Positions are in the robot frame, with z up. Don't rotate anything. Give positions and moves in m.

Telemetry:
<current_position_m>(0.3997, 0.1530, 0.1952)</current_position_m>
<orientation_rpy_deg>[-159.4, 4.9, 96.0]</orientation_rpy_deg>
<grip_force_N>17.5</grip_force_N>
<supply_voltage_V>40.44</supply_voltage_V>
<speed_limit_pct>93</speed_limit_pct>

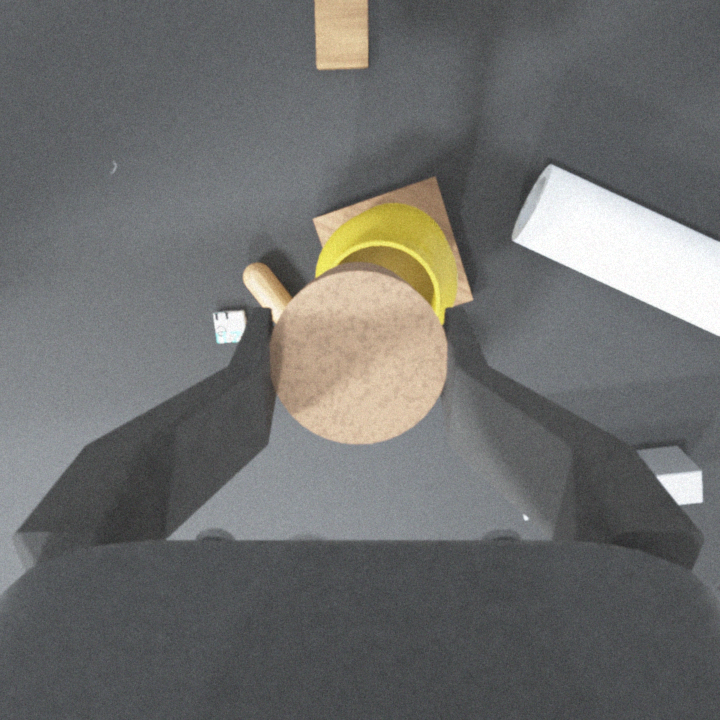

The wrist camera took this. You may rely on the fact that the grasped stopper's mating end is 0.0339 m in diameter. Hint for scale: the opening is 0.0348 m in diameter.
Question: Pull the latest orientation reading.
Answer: [-159.4, 4.9, 96.0]
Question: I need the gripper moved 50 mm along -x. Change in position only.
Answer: (-0.0500, 0.0000, 0.0000)
